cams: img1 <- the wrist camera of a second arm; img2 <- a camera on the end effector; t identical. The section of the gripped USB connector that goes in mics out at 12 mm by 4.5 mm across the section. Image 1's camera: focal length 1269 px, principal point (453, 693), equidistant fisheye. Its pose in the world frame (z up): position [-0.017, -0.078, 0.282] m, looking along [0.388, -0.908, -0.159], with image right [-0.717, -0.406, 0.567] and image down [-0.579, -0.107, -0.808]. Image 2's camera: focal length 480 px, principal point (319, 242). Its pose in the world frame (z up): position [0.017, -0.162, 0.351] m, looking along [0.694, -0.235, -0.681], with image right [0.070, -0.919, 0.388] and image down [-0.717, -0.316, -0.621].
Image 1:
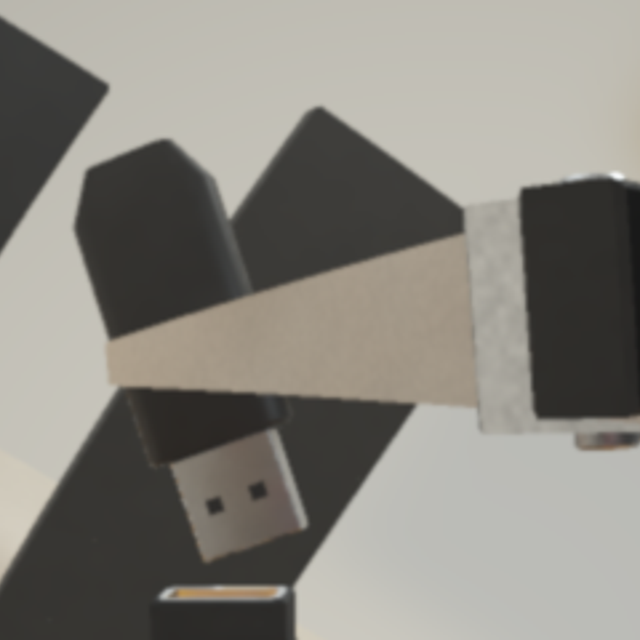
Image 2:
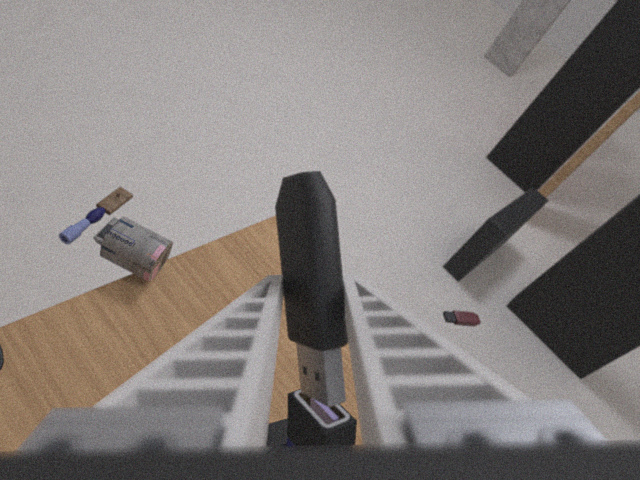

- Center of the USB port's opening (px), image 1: (223, 593)
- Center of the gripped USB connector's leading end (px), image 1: (256, 543)
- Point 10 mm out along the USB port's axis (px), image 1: (220, 508)
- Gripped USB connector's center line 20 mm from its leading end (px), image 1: (200, 378)
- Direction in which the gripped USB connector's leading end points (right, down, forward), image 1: [0.31, 0.93, 0.21]
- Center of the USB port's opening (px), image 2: (321, 405)
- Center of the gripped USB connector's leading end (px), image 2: (322, 397)
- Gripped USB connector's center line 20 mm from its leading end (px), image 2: (313, 304)
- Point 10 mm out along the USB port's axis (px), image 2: (322, 367)
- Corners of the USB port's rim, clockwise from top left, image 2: (297, 393), (315, 386), (346, 417), (327, 425)
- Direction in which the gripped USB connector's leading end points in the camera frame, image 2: [0.09, 0.99, 0.04]
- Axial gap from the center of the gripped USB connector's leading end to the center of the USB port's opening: 6.2 mm
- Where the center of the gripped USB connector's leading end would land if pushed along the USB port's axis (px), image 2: (321, 421)
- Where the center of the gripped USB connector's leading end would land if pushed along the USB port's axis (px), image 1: (258, 597)
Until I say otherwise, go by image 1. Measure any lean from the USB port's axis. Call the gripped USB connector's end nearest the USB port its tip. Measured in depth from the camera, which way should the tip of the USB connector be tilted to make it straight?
Away from the camera
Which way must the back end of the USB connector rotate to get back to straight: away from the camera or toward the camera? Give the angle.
Toward the camera, 5.9°
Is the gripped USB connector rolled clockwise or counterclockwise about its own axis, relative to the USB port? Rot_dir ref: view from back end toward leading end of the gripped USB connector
Clockwise
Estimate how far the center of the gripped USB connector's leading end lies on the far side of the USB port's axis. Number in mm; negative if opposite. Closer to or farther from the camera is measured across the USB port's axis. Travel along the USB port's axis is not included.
-3.6
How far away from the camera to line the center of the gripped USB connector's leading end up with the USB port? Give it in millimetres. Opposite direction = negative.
3.6
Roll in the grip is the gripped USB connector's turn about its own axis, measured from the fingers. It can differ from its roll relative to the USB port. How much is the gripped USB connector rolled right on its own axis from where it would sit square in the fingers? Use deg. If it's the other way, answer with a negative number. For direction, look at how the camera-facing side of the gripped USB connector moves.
29.3
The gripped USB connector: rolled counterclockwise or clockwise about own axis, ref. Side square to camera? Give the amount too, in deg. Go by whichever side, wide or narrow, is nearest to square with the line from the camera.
12.8 degrees clockwise
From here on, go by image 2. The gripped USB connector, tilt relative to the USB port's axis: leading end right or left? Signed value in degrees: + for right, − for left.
7.8
